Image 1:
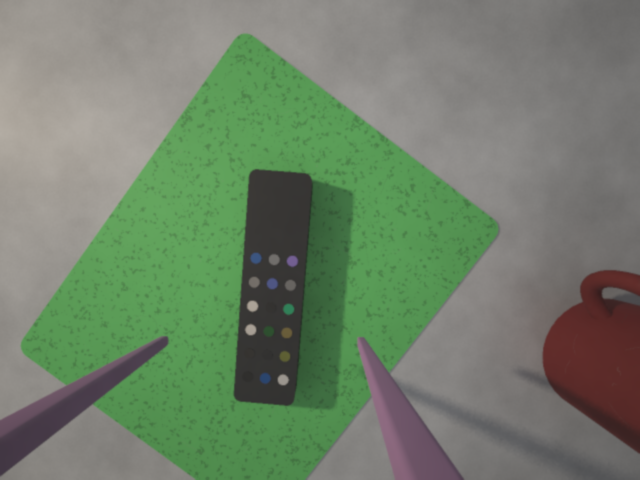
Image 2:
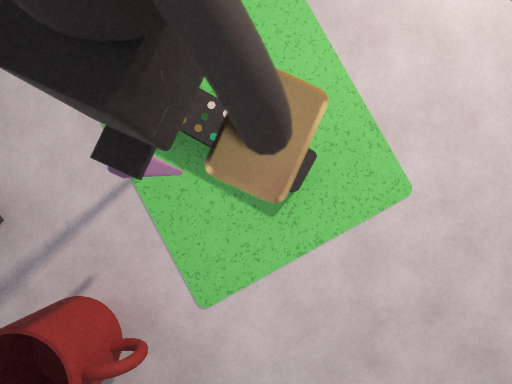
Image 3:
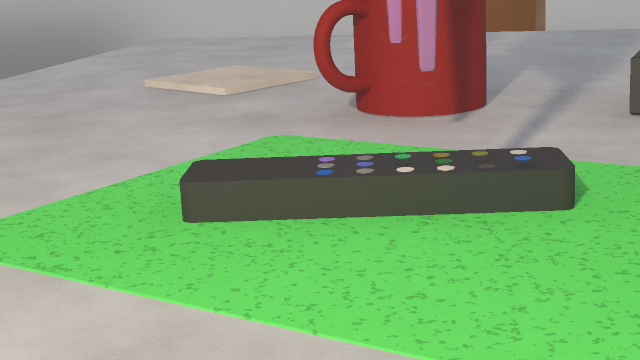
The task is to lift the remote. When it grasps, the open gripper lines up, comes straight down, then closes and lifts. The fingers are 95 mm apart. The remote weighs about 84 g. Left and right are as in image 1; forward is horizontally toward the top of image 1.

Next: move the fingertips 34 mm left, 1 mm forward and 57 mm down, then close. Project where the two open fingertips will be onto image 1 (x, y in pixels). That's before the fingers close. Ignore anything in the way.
[166, 306] and [298, 306]

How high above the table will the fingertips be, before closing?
3 mm

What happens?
A finger hits the remote on the way in.

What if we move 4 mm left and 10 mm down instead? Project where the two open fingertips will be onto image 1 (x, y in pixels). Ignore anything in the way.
[171, 333] and [347, 333]
